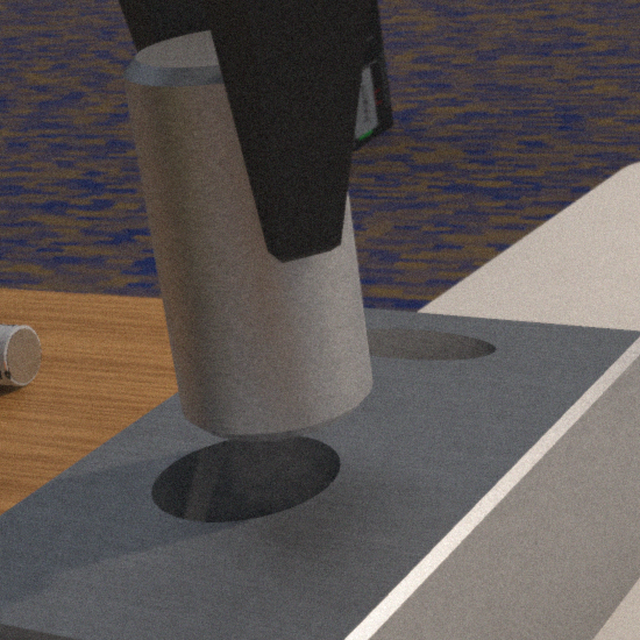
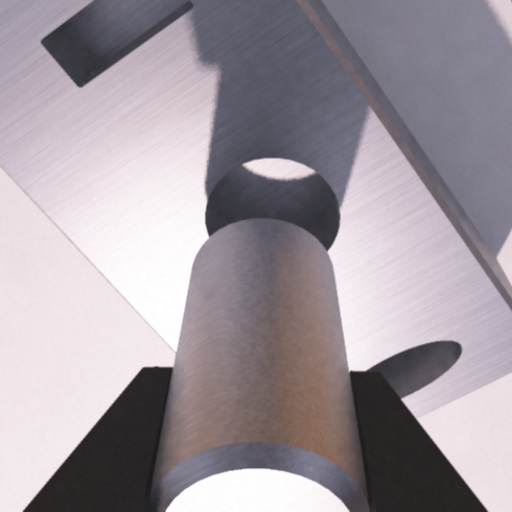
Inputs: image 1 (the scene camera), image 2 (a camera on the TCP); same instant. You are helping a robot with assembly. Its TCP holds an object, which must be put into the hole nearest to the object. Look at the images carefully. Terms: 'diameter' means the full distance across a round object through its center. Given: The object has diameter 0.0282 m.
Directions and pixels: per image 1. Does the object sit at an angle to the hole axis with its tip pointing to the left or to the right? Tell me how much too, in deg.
left, 1 degree
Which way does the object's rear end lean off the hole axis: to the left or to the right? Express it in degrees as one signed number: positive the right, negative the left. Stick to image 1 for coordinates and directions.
1
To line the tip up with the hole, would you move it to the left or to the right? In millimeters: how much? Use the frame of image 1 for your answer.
left, 7 mm
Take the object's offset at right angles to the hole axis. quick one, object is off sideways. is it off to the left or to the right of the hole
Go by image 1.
to the right
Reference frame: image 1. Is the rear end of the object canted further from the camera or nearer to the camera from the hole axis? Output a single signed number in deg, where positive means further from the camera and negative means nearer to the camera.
0
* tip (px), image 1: (279, 405)
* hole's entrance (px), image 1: (246, 476)
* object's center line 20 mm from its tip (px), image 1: (259, 278)
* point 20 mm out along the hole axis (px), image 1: (224, 352)
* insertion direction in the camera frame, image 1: [0.12, 0.92, 0.37]
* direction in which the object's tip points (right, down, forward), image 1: [0.10, 0.92, 0.37]
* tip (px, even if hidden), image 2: (262, 274)
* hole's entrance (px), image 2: (272, 219)
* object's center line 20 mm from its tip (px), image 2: (261, 345)
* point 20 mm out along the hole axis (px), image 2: (273, 277)
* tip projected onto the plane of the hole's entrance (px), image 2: (263, 245)
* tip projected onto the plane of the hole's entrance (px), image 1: (289, 468)
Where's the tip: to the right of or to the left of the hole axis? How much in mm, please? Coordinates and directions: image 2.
left, 2 mm
